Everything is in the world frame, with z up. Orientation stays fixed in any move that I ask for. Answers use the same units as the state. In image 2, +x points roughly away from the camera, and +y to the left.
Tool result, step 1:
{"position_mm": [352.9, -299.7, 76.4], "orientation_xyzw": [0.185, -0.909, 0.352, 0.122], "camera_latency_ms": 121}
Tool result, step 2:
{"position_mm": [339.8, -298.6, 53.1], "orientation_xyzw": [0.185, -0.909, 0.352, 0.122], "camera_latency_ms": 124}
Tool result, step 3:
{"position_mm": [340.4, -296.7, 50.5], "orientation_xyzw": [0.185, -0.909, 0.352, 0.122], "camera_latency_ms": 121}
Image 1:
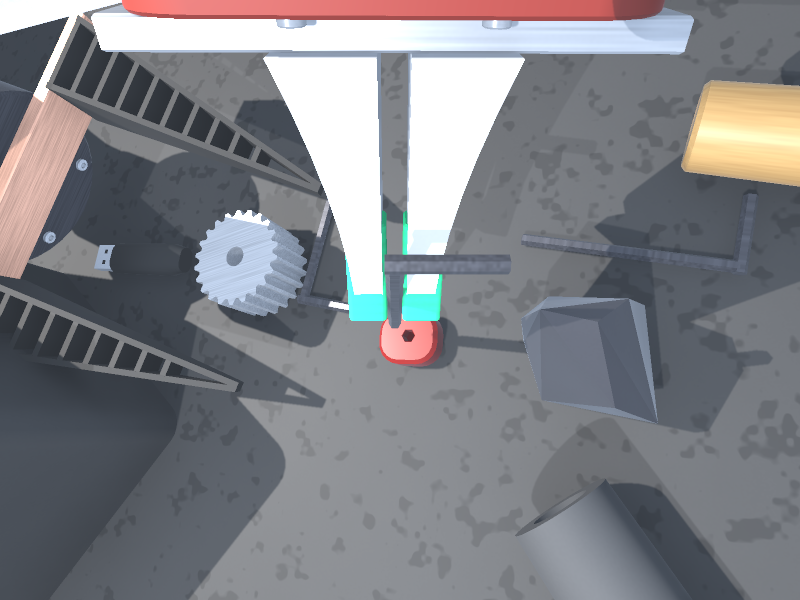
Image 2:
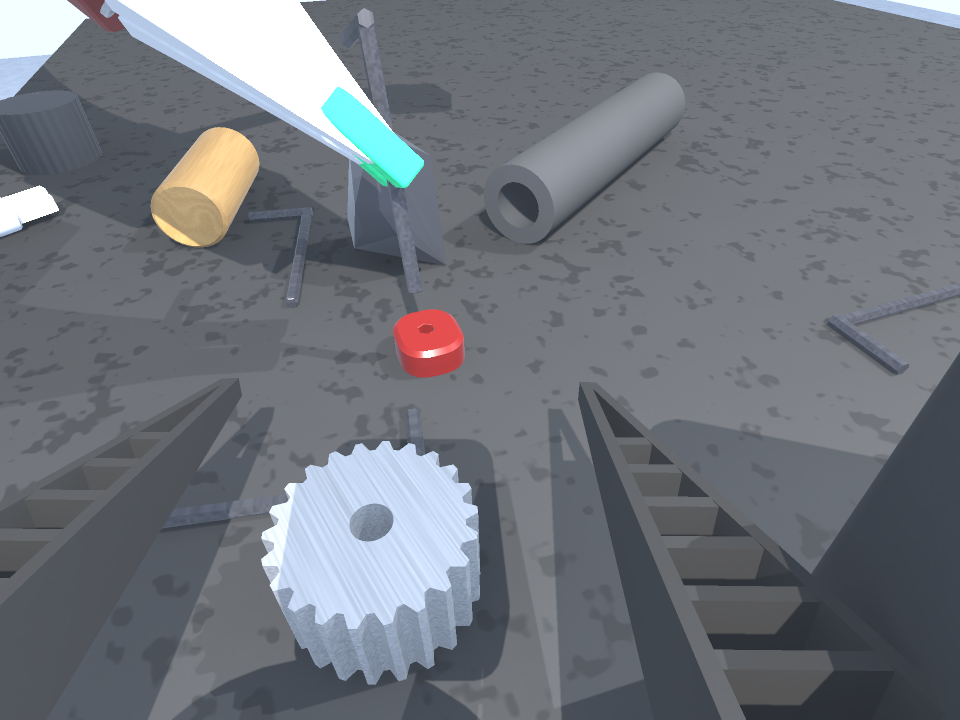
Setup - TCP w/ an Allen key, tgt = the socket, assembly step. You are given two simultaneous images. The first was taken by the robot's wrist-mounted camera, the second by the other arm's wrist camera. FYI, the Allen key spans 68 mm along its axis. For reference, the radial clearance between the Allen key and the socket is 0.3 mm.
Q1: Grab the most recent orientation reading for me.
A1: [0.185, -0.909, 0.352, 0.122]

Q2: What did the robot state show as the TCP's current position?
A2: [340.4, -296.7, 50.5]

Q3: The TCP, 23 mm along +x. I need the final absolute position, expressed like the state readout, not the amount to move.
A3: [363.4, -296.7, 50.5]

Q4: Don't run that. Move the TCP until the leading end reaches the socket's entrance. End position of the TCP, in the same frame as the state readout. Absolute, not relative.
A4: [341.0, -298.5, 37.2]
